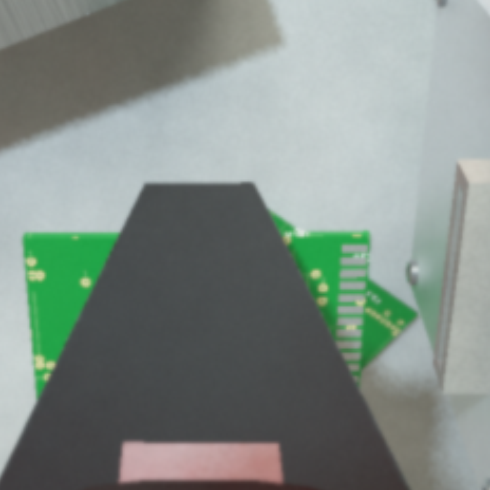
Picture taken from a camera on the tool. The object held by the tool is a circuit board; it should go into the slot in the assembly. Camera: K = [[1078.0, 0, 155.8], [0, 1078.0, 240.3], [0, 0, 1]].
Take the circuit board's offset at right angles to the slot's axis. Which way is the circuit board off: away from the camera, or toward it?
away

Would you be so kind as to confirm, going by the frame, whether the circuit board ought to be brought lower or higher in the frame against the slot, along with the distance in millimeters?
Higher, 5.5 mm
